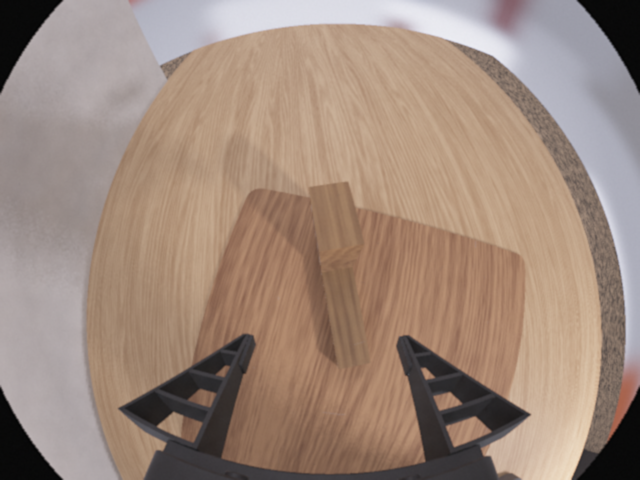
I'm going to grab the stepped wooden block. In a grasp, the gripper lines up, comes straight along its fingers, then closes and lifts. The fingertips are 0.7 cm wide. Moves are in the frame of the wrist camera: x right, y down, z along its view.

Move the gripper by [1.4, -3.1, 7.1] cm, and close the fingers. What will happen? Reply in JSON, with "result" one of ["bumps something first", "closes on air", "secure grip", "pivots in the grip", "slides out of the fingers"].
{"result": "secure grip"}

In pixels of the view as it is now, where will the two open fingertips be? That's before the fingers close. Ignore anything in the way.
[300, 258] and [384, 258]

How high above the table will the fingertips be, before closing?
3.3 cm
